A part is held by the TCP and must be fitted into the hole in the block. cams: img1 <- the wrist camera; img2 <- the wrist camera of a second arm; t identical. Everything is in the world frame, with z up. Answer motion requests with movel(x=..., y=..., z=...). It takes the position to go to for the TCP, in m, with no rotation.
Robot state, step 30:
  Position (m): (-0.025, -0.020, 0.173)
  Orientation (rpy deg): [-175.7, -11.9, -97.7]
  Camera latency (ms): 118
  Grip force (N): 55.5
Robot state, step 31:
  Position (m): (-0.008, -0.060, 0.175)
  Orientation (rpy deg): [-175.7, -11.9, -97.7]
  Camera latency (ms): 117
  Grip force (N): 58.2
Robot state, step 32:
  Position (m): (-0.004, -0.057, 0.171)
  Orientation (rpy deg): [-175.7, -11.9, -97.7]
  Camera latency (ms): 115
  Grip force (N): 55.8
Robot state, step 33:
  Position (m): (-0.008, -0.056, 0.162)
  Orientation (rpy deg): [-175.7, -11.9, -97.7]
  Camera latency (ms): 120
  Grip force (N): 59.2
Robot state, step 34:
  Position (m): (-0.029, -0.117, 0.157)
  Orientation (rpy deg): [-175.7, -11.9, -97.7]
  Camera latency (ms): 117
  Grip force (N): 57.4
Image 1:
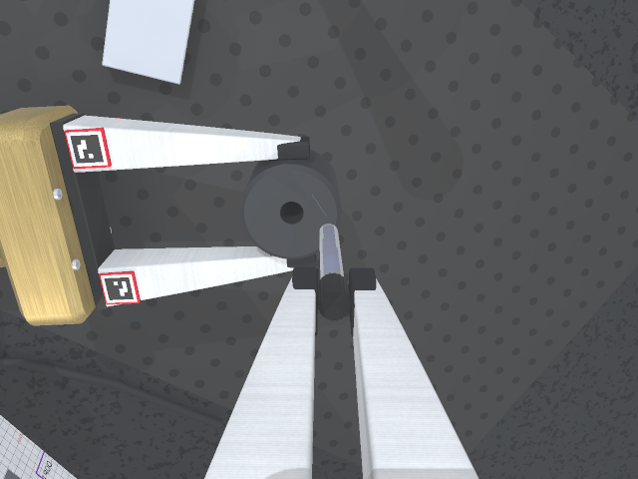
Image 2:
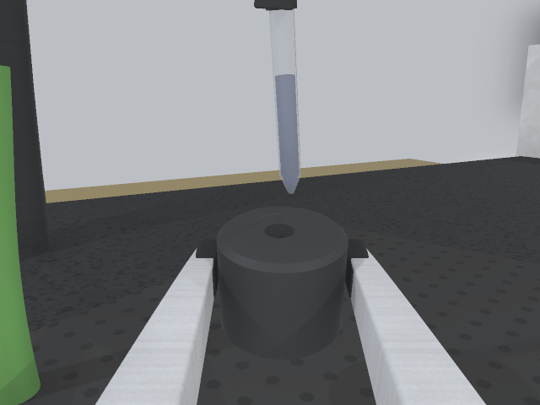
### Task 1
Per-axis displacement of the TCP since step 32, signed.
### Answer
(-0.025, -0.060, -0.014)
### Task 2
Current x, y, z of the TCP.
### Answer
(-0.029, -0.117, 0.157)
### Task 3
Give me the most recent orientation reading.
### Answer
[-175.7, -11.9, -97.7]
